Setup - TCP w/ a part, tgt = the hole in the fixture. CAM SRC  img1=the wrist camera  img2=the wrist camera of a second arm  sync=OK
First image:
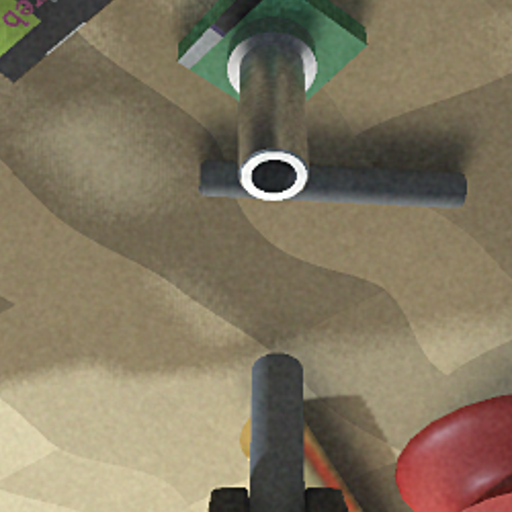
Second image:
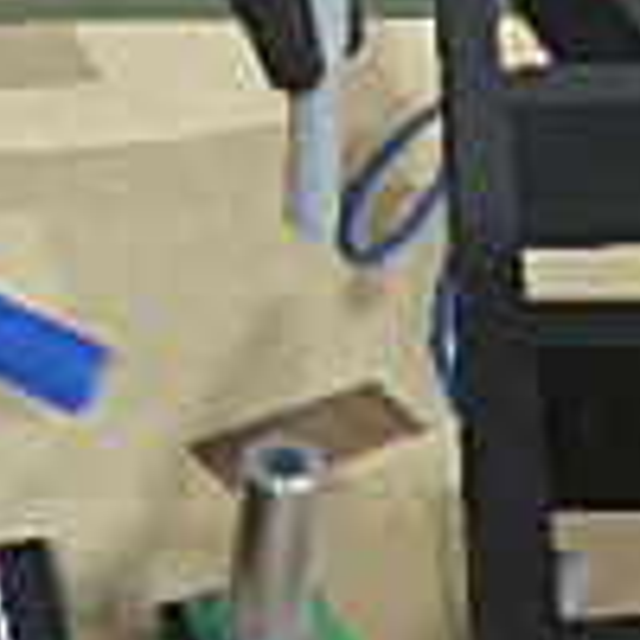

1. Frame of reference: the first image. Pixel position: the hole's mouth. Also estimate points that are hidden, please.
(273, 176)

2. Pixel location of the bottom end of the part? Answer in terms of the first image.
(277, 365)

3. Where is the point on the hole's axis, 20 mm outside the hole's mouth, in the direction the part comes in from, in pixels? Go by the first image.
(275, 275)

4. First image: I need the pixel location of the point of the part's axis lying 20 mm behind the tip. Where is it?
(277, 490)

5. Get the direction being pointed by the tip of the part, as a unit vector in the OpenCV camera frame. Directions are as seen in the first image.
[0.03, -0.77, 0.64]

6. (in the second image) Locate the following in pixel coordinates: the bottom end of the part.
(311, 224)

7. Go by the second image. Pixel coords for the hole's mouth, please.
(282, 460)

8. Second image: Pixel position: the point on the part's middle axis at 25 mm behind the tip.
(318, 40)

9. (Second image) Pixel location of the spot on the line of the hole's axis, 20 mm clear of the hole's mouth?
(296, 330)

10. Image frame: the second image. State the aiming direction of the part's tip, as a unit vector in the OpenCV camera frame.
[-0.05, 0.93, 0.36]

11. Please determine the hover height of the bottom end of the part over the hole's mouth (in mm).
35.6 mm

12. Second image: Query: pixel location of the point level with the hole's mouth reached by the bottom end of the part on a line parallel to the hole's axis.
(286, 461)

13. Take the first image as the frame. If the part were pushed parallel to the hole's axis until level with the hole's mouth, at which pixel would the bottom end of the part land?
(273, 179)

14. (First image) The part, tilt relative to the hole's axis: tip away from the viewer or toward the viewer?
away
